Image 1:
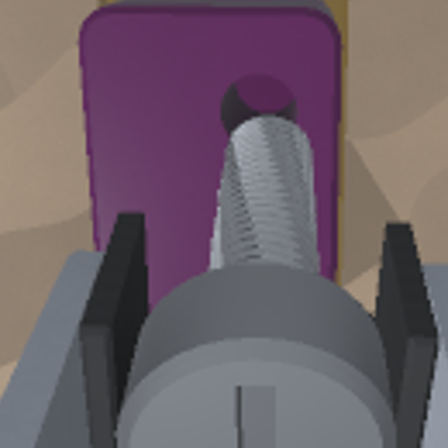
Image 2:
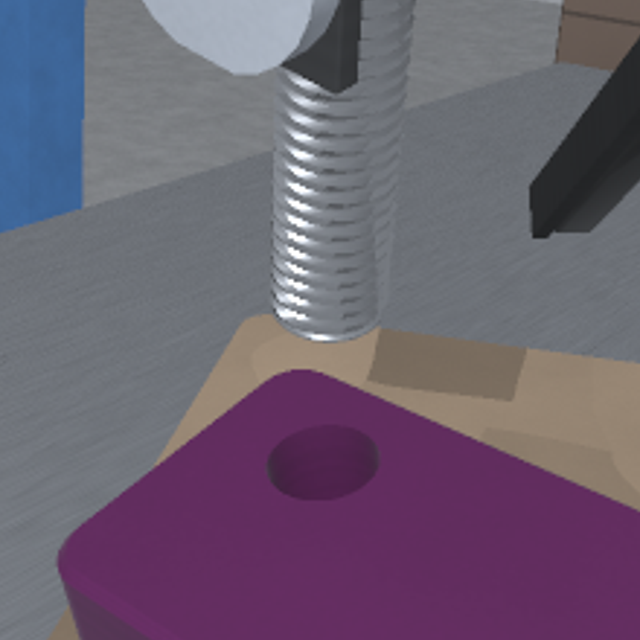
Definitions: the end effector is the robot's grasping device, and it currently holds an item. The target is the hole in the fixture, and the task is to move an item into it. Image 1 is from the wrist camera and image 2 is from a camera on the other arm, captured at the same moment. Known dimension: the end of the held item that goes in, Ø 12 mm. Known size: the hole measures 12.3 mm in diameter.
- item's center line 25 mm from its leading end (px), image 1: (265, 249)
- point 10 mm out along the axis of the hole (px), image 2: (310, 388)
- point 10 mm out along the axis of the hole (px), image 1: (255, 125)
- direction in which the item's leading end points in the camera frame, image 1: [-0.03, -0.52, 0.85]
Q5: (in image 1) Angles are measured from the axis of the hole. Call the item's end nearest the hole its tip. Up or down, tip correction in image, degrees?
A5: Down 12°
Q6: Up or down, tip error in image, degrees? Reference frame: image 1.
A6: Up 12°
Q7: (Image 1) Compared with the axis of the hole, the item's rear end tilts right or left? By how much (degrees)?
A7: 1° right
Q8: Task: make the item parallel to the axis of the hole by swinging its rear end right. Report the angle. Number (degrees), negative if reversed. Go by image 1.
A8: -1
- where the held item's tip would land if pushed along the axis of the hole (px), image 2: (349, 456)
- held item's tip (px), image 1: (268, 153)
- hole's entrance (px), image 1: (258, 112)
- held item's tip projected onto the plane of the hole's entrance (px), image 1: (273, 124)
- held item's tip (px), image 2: (326, 305)
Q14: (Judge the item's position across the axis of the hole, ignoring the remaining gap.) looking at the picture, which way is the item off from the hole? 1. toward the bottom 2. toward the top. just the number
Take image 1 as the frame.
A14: 1
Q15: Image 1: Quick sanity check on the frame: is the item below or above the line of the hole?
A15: Below
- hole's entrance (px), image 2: (322, 461)
